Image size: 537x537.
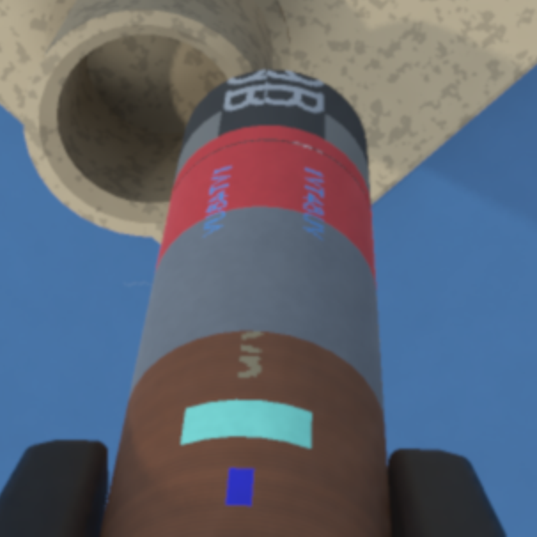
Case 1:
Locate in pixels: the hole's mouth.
[146, 127]
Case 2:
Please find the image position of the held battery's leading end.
[275, 148]
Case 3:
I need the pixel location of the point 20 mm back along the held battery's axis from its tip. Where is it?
[266, 276]
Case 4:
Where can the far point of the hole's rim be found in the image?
[135, 209]
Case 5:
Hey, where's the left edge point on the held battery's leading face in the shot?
[184, 134]
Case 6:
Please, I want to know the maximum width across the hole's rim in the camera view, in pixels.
187
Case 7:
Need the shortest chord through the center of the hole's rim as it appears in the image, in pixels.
169
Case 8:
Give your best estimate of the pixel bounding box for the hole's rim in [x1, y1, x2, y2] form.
[54, 40, 239, 209]
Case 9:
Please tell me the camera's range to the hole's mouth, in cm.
11.7 cm
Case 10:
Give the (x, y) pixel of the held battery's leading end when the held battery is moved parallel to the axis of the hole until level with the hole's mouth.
[275, 136]
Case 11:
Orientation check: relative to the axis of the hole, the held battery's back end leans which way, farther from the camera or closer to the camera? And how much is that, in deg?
7 degrees farther
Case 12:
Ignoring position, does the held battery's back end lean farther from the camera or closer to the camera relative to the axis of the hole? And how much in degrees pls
7 degrees farther
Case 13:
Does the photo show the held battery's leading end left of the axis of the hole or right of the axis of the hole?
right
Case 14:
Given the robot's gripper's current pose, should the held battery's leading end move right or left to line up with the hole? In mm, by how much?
13 mm left
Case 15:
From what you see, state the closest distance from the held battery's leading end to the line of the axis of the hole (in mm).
13
